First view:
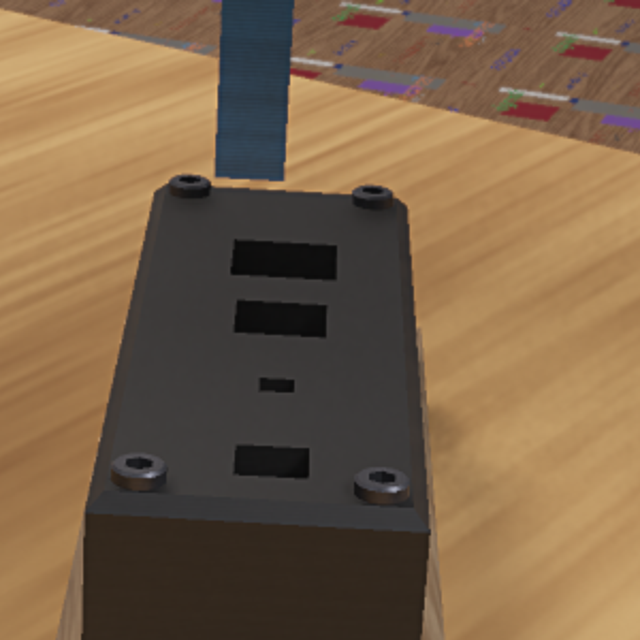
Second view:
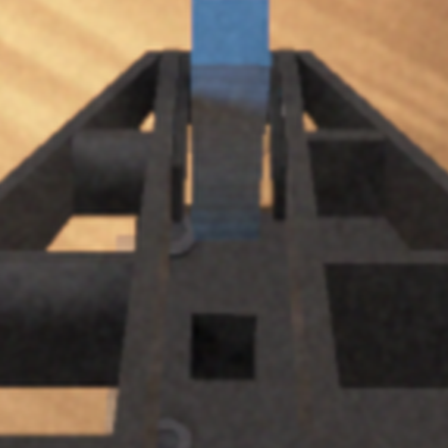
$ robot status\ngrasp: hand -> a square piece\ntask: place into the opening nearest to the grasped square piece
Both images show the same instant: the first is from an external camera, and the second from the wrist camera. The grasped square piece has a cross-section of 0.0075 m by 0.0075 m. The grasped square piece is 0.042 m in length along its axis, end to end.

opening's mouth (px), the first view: [271, 461]
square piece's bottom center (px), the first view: [249, 169]
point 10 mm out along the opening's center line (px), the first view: [276, 380]
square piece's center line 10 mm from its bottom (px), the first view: [254, 78]
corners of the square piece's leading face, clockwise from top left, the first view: [216, 156], [284, 160], [284, 181], [214, 177]
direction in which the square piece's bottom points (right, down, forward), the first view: [-0.06, 0.90, 0.43]
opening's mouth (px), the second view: [223, 346]
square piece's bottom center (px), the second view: [225, 207]
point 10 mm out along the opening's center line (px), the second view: [223, 319]
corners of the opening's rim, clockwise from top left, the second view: [191, 313], [256, 314], [255, 381], [189, 379]
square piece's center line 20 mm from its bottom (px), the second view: [227, 130]
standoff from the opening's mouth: 34.4 mm
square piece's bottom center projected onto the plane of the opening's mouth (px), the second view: [221, 314]
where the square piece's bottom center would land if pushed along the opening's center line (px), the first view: [235, 460]

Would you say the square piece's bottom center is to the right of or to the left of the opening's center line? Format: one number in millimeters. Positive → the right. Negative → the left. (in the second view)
-0.3

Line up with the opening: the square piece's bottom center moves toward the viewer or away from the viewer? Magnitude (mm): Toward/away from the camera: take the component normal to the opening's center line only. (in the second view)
toward, 4.1 mm

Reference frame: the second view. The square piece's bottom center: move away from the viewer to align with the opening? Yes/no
no
